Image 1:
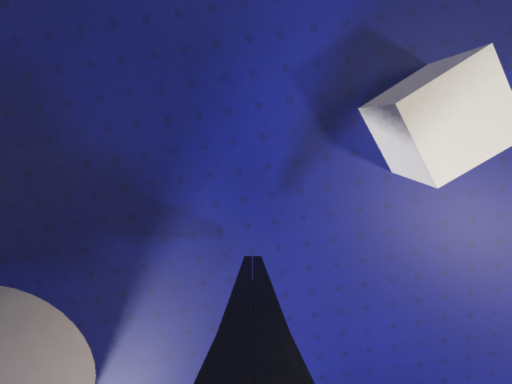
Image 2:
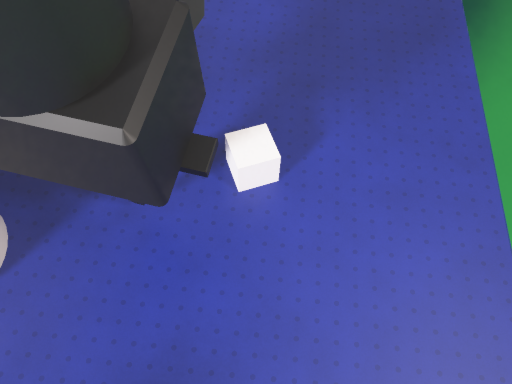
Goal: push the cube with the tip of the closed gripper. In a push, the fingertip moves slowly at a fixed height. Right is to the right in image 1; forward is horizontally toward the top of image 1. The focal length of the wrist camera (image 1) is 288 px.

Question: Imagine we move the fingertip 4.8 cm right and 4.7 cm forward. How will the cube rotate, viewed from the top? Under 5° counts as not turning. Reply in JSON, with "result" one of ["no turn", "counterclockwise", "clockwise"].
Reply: {"result": "clockwise"}

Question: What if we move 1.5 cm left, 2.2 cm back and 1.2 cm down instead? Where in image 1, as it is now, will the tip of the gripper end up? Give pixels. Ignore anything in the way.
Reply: (216, 297)

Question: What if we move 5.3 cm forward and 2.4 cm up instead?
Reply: (252, 86)

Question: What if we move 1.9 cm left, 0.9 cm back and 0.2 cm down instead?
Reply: (200, 281)
